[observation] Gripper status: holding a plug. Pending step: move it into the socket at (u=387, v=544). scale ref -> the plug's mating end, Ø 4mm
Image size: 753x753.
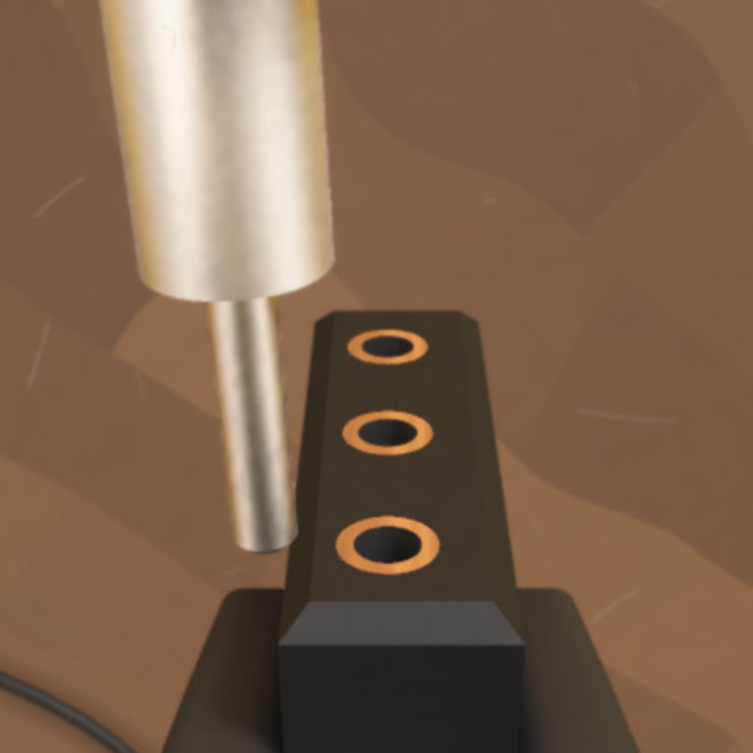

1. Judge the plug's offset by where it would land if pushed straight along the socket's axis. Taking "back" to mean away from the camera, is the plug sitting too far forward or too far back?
too far forward

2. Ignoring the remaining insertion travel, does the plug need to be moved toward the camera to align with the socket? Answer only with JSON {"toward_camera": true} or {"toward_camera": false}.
{"toward_camera": false}

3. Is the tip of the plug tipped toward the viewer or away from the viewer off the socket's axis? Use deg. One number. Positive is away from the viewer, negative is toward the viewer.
0

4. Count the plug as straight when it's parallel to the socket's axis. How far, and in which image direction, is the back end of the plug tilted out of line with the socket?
2° to the left

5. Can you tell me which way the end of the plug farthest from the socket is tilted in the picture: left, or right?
Left

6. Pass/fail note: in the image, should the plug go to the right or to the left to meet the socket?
To the right

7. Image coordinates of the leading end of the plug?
(266, 541)

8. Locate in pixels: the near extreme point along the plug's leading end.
(265, 554)

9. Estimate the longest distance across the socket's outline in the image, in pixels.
69 px

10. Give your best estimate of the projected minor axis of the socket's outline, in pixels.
38 px

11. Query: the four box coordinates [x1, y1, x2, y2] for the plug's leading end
[243, 529, 288, 554]

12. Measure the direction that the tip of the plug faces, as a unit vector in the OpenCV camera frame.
[0.04, 0.85, 0.53]

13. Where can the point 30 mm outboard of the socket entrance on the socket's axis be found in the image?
(387, 71)

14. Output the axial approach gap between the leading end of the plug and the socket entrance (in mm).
2.8 mm

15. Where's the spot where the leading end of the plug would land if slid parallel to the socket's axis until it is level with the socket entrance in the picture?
(268, 578)

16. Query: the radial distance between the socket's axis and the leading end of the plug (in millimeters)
8.4 mm
